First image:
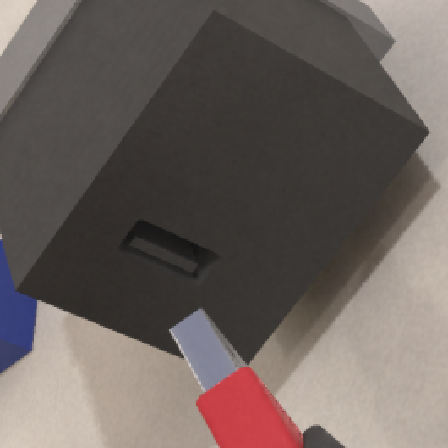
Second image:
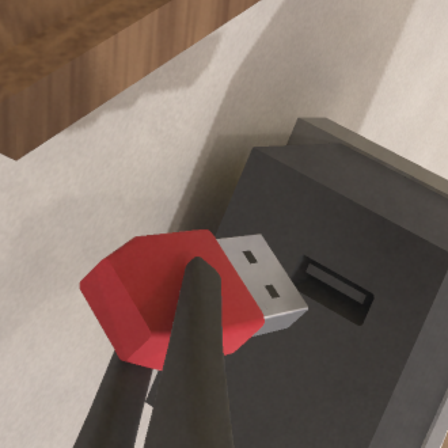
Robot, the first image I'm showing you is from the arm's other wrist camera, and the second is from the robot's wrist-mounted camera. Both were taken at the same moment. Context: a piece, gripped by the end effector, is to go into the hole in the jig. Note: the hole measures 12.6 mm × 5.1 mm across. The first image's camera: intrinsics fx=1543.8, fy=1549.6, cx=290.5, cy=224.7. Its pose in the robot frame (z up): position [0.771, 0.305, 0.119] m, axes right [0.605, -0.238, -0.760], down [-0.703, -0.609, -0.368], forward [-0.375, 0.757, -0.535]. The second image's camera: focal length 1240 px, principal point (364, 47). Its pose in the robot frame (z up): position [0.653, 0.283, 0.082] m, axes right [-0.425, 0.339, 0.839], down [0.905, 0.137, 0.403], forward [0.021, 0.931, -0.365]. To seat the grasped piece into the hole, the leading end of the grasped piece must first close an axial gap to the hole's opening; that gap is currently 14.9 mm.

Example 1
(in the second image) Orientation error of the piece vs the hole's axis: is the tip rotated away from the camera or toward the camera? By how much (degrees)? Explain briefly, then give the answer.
Tip at (274, 280)
30 mm back along its center line: (124, 307)
If it were straight, that would be at (150, 313)
The difference has a component of 25.0 px away from the camera
At about 7.93 px/mm, that's 25.0 / 7.93 = 3.2 mm
Its rear end leans asin(3.2 / 30) = 6° that way, so its tip points toward the camera
=> 6° toward

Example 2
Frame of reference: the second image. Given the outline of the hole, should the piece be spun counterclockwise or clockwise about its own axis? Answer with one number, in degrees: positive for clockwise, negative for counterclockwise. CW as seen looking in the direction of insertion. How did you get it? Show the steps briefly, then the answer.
Across its tip, its midline runs from (249, 243) to (298, 318)
Matched to the hole, that would run from (239, 258) to (309, 303)
So it's rolled about 25° clockwise
=> -25

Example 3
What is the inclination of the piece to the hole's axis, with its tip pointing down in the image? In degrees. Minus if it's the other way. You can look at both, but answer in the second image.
3
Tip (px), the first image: (208, 347)
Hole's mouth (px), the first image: (169, 253)
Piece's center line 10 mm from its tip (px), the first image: (240, 402)
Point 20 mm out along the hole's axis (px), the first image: (211, 353)
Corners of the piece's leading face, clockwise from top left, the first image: (167, 328), (200, 306), (246, 364), (215, 386)
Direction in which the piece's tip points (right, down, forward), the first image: [-0.39, -0.55, 0.73]
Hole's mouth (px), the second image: (330, 289)
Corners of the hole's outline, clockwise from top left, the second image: (301, 253), (375, 295), (361, 327), (287, 284)
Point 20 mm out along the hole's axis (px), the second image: (267, 310)
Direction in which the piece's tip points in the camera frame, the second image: [0.48, 0.07, 0.87]
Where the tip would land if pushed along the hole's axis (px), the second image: (320, 267)
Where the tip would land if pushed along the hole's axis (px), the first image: (177, 273)

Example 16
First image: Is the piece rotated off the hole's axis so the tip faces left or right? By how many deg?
5° left

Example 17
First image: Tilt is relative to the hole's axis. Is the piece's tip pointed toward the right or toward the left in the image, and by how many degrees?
Toward the left, 5°
